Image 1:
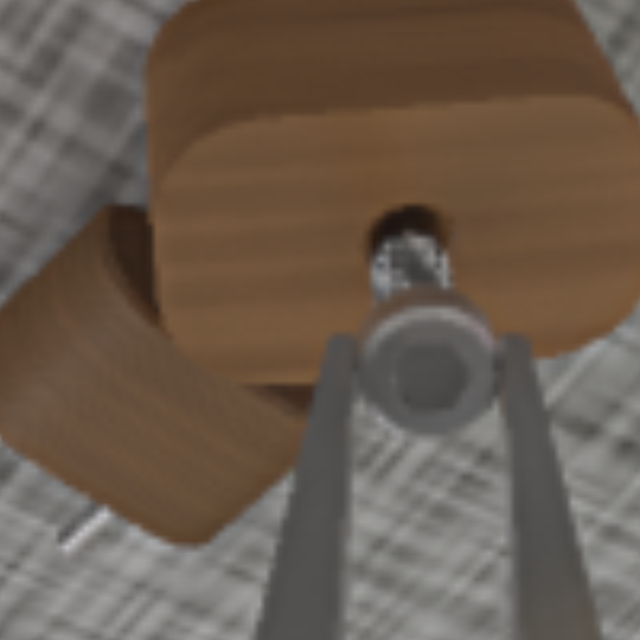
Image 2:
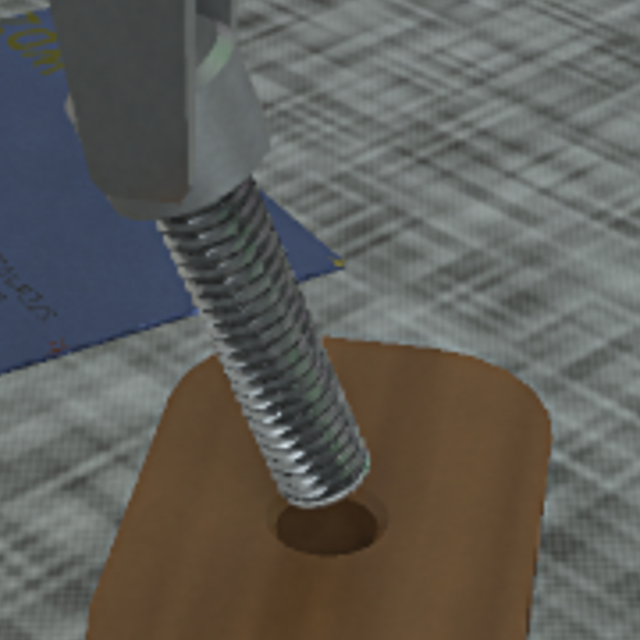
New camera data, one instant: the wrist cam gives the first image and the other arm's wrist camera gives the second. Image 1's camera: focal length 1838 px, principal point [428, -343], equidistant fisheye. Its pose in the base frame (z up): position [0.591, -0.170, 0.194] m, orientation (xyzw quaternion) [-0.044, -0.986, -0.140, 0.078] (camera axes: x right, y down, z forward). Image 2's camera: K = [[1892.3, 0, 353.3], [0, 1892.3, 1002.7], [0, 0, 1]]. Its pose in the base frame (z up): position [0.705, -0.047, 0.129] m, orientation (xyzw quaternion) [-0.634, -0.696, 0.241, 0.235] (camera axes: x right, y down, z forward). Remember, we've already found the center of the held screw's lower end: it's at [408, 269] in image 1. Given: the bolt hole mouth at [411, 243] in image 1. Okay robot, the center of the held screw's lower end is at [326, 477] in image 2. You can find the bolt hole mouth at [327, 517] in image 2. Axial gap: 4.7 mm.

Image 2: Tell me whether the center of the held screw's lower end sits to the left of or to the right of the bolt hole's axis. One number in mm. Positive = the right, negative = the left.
-0.1

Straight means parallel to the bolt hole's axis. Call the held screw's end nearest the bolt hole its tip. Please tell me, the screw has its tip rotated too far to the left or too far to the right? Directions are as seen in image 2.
Too far to the right.

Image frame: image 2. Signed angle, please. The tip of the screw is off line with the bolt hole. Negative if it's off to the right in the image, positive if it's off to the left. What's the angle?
-20°

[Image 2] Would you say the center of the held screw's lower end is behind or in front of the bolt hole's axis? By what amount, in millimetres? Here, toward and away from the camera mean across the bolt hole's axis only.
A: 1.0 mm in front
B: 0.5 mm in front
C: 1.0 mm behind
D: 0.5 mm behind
A

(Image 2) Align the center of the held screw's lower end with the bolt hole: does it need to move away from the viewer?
Yes

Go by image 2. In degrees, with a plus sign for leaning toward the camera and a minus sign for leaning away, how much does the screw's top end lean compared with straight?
+3°

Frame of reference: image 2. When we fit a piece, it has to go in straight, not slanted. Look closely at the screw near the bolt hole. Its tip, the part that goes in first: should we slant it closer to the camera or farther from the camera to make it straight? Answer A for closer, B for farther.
A

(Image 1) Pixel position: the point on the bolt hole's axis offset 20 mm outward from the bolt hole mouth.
[444, 355]

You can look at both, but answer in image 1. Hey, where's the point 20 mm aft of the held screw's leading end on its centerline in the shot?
[419, 323]

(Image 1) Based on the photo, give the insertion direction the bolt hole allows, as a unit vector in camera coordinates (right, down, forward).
[-0.17, -0.27, 0.95]

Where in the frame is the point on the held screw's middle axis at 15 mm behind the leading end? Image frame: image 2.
[259, 324]

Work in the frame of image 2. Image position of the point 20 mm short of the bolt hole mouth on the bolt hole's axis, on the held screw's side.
[330, 298]

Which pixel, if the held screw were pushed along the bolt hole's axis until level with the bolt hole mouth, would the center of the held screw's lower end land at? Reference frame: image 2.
[325, 524]

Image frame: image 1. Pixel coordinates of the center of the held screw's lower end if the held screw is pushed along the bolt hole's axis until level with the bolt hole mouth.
[401, 244]
